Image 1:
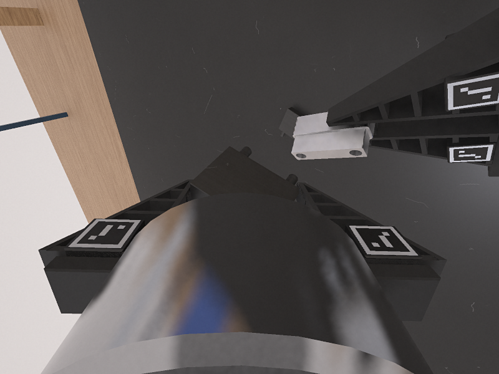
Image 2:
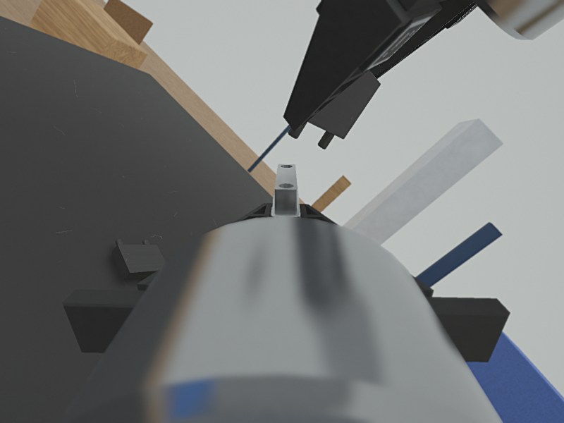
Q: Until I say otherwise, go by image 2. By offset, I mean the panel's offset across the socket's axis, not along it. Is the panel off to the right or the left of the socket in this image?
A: The right
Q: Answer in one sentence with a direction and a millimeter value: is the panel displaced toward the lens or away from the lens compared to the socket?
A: It is displaced 27.8 mm away from the lens.
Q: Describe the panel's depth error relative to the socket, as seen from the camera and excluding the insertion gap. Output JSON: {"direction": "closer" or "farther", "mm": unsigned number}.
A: {"direction": "farther", "mm": 27.8}
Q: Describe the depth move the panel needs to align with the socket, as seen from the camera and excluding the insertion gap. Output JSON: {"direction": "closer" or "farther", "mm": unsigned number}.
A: {"direction": "closer", "mm": 27.8}
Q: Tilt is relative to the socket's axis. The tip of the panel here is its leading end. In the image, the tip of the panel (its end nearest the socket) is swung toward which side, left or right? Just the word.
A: left
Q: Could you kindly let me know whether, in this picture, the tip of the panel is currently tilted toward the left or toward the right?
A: The tip is tilted toward the left.
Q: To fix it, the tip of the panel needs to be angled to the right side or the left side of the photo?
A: It needs to be angled to the right side.
